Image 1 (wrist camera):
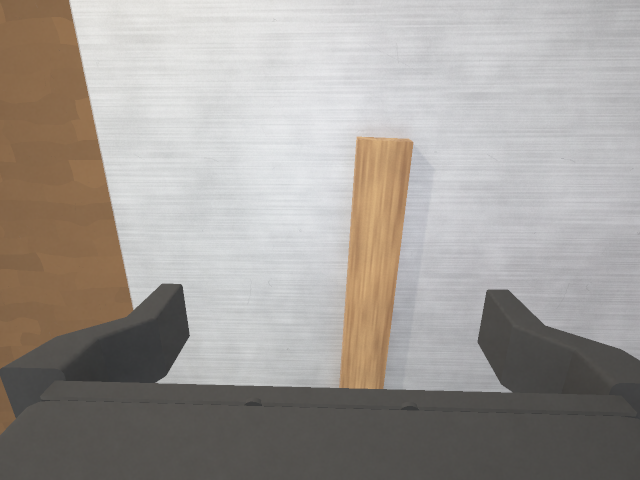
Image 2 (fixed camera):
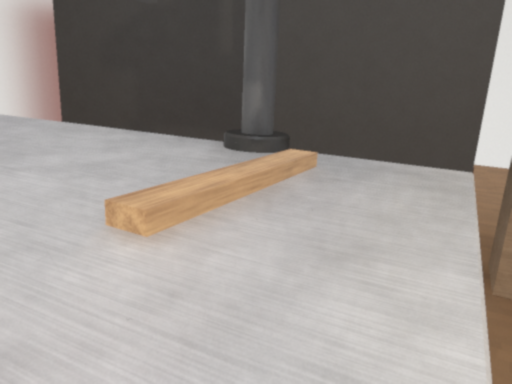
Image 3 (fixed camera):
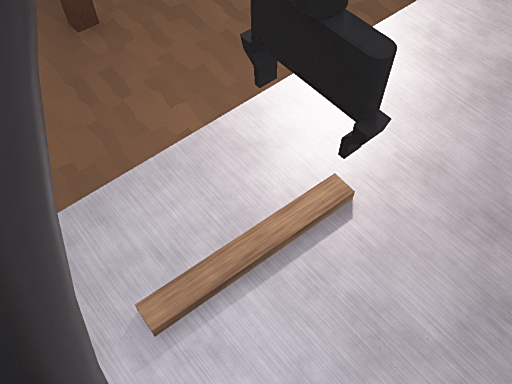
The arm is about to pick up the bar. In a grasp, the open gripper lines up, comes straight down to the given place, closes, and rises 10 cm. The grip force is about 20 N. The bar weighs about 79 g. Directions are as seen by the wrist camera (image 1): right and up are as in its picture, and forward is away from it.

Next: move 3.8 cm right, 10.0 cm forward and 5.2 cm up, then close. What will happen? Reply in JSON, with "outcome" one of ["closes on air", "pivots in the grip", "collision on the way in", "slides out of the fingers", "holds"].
{"outcome": "closes on air"}
